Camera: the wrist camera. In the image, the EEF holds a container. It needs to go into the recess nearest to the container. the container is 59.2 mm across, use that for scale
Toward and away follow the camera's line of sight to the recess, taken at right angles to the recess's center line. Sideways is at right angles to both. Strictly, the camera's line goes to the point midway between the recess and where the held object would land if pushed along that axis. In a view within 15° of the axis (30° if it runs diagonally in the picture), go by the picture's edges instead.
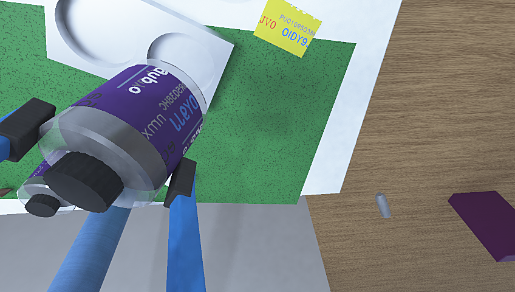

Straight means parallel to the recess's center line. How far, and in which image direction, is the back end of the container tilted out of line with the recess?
14° to the left
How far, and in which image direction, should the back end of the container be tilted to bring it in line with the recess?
14° to the right
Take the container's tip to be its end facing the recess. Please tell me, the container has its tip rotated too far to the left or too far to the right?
Too far to the right.
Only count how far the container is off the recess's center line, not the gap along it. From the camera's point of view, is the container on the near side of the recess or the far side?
The near side.
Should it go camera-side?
No.
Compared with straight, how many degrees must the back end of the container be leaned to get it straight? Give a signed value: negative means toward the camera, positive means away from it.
-11°
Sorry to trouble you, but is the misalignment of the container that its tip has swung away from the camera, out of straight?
No
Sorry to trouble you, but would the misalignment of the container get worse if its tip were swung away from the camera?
No
